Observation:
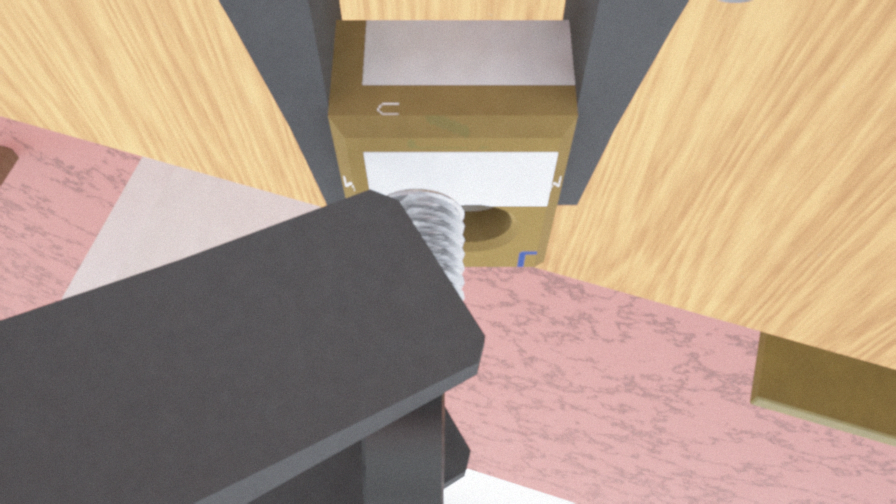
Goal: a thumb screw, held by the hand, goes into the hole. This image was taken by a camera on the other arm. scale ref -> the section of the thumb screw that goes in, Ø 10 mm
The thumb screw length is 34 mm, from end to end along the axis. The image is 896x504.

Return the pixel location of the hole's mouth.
[471, 229]
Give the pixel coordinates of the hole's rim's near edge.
[472, 208]
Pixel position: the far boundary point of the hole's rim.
[470, 248]
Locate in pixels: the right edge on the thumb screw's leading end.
[463, 211]
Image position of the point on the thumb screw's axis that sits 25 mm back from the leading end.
[411, 443]
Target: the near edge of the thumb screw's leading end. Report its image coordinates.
[416, 187]
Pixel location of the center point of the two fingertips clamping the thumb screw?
[440, 348]
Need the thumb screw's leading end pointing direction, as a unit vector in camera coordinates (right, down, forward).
[0.01, -0.89, 0.46]
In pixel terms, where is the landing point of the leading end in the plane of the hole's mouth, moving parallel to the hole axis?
[419, 141]
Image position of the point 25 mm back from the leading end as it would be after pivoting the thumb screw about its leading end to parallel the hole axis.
[413, 443]
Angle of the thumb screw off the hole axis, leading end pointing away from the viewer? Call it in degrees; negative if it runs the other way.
0
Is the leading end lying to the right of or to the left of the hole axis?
Left
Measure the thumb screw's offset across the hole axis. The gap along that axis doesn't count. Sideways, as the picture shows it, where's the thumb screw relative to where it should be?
Too far left
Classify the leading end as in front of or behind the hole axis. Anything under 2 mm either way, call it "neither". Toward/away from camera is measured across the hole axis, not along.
In front
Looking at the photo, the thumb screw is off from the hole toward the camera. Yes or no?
Yes
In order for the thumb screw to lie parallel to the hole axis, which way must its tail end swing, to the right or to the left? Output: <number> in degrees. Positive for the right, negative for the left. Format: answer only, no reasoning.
+1
